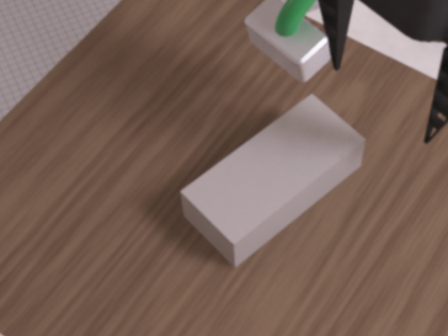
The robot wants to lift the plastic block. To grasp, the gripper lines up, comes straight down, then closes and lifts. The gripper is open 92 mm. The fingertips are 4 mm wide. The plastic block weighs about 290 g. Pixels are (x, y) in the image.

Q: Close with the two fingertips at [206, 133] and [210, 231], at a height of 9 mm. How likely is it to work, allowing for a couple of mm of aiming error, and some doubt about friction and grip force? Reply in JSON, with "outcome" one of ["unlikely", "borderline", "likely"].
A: {"outcome": "unlikely"}
